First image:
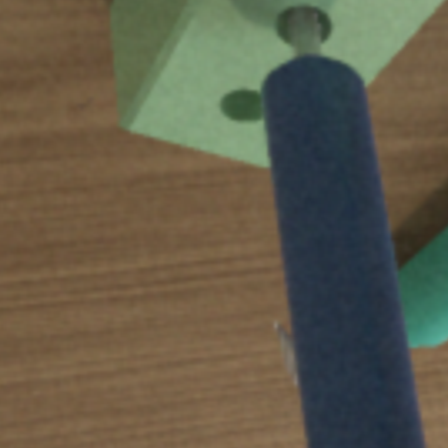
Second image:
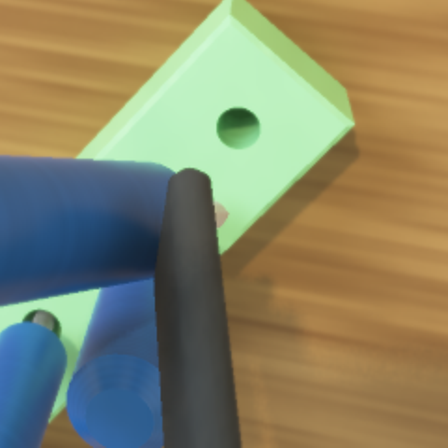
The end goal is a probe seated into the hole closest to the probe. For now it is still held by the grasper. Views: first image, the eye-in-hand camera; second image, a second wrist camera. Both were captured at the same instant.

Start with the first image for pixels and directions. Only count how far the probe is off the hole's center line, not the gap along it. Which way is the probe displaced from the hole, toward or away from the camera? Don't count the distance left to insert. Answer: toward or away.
toward
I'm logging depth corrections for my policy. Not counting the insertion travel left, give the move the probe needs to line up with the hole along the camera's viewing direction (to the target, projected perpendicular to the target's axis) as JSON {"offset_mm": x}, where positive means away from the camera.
{"offset_mm": 0.6}
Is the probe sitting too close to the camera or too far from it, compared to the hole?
Too close
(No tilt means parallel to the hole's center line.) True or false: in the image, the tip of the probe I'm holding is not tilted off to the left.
False
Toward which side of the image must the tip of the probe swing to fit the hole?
Right
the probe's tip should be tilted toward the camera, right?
no
